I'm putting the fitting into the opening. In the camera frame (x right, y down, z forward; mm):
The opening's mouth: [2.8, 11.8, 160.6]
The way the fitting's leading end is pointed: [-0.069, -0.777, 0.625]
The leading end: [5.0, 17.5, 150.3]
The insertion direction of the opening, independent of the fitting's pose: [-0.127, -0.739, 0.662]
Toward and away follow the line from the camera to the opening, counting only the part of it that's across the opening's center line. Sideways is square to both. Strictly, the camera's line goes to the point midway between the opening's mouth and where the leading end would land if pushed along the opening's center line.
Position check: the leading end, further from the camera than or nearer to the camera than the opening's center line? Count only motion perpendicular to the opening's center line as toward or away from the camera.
Nearer
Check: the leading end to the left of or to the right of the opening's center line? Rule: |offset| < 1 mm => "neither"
Right
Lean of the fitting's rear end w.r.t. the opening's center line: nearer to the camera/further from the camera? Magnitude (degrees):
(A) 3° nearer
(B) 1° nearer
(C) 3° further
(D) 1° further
C
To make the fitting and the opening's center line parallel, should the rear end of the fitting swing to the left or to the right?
Right
